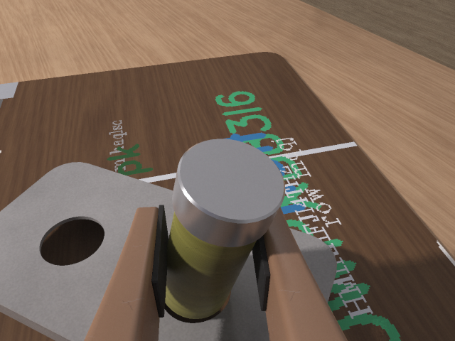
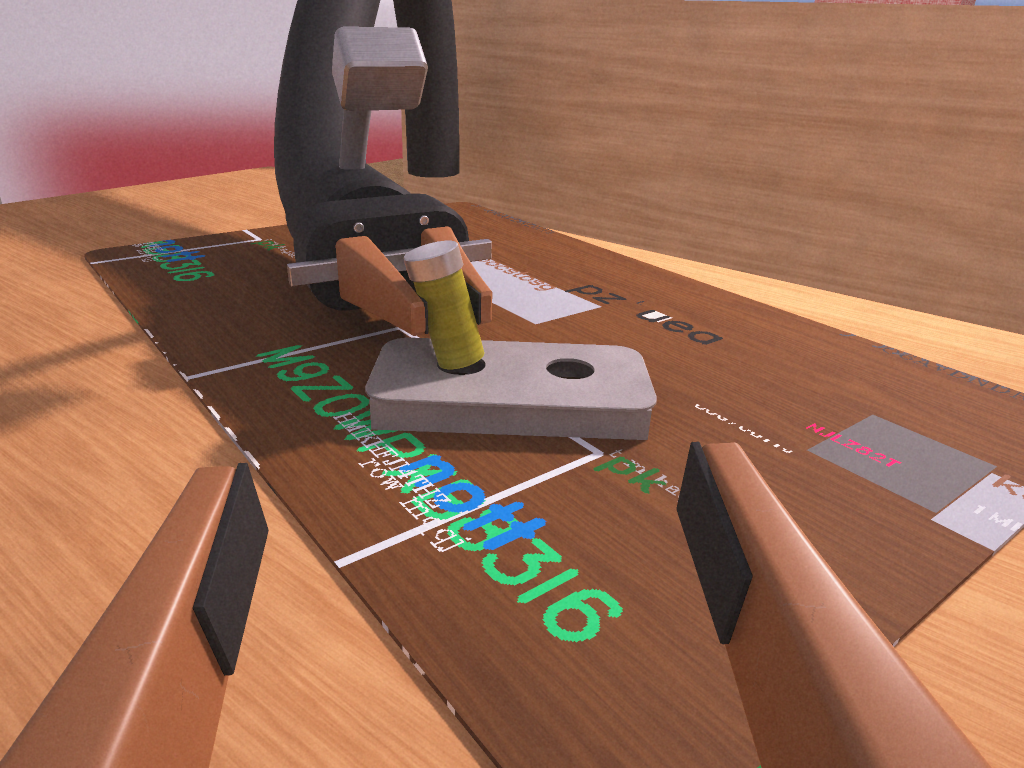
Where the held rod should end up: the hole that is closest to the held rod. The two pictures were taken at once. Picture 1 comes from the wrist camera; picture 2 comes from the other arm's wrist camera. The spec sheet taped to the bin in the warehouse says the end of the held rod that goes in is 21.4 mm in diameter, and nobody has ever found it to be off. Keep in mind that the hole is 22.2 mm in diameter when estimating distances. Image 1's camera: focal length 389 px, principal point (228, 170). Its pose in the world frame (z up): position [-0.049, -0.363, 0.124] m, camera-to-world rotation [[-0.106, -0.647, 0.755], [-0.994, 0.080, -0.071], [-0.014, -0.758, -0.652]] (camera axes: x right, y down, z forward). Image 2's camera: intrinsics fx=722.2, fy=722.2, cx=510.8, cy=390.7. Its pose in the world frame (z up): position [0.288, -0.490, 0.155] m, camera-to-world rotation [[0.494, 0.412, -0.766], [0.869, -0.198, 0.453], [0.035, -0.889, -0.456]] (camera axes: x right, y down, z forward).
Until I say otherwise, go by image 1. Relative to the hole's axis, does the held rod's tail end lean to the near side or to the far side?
near side
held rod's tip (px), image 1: (194, 284)
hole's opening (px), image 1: (195, 289)
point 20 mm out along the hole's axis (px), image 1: (190, 249)
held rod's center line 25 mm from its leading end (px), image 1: (210, 241)
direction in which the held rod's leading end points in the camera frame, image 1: [-0.22, 0.66, 0.71]
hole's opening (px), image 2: (461, 364)
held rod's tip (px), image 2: (461, 358)
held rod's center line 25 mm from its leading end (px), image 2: (446, 307)
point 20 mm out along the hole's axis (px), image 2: (461, 323)
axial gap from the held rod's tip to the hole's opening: 2.9 mm
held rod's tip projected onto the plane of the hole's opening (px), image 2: (461, 364)
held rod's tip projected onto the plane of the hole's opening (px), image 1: (195, 289)
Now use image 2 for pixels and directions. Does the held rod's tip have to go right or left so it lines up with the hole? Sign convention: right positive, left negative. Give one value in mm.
-0.1
